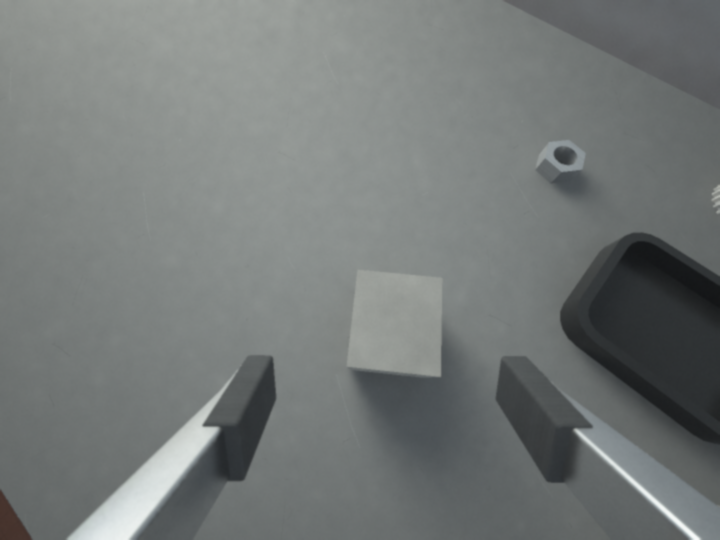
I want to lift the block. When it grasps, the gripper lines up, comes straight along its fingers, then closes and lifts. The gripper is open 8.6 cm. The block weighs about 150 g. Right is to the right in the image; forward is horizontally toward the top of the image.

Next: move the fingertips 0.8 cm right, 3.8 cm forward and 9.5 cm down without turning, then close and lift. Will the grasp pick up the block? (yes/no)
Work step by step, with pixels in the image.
Open fingertips: (324, 322) and (445, 323)
Their height above the table: 1.8 cm
Way in: clear.
The fingers overlap it by 4.9 cm from their tips.
Width at the pads: 5.5 cm
Once gripped, the pads press on it head-on.
Weight: about 150 g
Center of mass: (392, 327)
The pads can hold that.
Answer: yes
